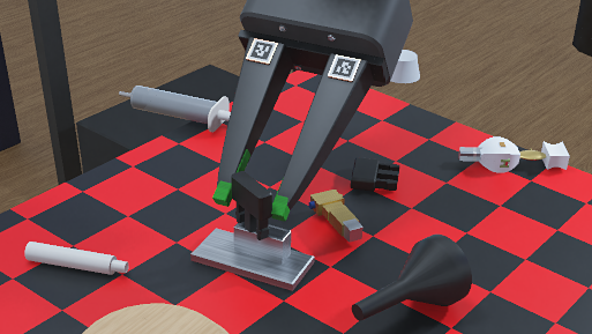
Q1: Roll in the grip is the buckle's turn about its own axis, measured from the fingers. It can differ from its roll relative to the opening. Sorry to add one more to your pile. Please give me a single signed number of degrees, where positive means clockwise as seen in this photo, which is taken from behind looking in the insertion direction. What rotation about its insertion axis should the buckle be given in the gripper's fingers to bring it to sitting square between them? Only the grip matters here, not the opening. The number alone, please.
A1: -28.9
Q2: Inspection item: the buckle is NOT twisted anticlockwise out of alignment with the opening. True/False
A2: True
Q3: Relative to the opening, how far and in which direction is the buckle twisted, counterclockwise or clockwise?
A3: It's twisted 28.8° clockwise.
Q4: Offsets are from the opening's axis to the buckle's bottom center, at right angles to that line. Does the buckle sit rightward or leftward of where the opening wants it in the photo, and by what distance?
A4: Leftward, 6 mm
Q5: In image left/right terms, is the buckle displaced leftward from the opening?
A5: Yes
